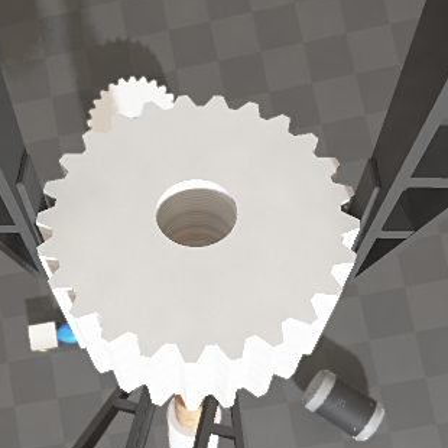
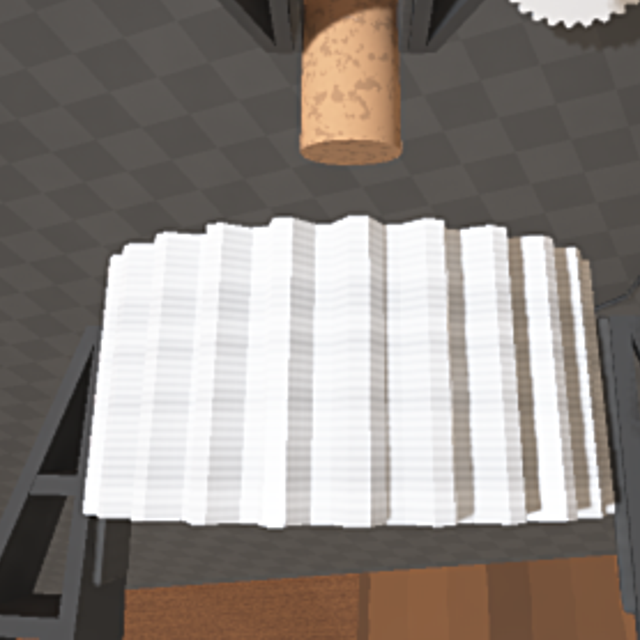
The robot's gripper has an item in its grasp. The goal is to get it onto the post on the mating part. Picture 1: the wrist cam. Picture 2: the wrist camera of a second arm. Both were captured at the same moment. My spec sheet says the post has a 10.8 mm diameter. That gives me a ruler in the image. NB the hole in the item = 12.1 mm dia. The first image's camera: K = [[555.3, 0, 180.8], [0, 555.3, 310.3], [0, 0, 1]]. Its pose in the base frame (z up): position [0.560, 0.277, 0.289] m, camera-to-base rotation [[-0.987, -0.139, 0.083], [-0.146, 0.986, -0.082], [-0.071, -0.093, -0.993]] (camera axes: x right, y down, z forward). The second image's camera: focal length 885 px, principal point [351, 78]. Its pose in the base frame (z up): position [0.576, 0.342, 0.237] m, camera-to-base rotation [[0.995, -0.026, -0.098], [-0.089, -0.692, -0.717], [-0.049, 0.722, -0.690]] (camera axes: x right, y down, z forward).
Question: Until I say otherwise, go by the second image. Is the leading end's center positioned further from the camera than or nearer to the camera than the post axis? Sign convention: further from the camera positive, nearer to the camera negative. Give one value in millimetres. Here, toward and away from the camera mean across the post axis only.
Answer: -0.1
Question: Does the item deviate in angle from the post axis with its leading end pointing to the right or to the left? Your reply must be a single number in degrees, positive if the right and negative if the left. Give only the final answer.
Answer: 0
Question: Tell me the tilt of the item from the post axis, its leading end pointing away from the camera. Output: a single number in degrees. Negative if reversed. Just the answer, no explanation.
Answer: +4
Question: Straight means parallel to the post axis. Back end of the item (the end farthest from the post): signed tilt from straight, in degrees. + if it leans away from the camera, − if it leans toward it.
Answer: -4°
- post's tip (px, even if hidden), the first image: [195, 316]
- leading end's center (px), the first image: [196, 282]
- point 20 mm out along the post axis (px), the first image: [196, 259]
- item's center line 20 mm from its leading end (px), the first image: [196, 218]
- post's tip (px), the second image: [351, 152]
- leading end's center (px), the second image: [349, 274]
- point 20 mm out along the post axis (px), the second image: [351, 347]
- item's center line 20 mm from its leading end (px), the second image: [349, 490]
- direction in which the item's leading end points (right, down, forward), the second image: [0.00, -0.92, 0.39]
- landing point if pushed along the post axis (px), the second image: [349, 152]
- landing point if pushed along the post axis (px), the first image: [196, 316]
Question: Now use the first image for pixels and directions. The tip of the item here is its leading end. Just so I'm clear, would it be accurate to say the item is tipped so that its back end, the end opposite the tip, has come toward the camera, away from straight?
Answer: Yes
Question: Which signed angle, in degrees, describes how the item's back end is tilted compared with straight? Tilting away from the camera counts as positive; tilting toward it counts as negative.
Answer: -3°
